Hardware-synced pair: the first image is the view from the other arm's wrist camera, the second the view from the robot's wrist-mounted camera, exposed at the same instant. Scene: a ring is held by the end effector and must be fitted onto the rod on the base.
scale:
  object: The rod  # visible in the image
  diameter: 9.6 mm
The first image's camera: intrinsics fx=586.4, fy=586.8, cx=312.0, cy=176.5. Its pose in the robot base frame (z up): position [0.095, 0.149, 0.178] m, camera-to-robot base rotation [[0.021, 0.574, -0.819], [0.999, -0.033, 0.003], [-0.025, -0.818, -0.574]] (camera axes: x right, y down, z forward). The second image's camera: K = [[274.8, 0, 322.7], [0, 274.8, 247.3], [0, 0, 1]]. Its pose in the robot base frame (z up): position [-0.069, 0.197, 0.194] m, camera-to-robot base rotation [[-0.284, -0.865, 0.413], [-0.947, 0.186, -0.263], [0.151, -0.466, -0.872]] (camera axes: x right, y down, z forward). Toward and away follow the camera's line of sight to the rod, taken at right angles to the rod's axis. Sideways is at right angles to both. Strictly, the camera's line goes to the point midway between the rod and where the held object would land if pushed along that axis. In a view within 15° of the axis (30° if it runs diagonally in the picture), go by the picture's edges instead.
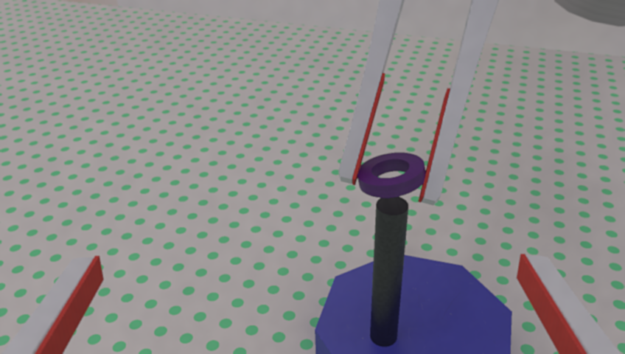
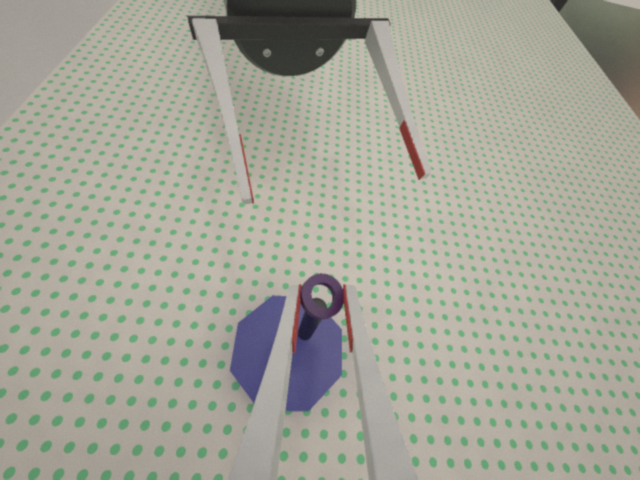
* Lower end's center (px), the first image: (392, 180)
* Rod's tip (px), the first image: (392, 205)
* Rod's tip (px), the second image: (316, 307)
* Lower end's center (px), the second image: (320, 297)
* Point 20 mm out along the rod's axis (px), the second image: (323, 293)
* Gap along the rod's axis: 10.0 mm
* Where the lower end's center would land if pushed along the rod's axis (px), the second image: (317, 303)
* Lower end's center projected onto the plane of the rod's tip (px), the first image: (390, 208)

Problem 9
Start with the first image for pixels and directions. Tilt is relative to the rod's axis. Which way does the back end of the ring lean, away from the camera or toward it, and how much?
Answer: Away from the camera, 5 degrees.

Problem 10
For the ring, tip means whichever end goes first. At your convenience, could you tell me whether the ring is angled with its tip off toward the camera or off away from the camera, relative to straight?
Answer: Toward

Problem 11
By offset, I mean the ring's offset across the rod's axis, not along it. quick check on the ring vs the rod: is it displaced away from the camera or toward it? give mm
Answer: toward the camera, 1.8 mm

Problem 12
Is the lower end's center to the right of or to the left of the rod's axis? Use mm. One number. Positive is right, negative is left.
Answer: -0.4
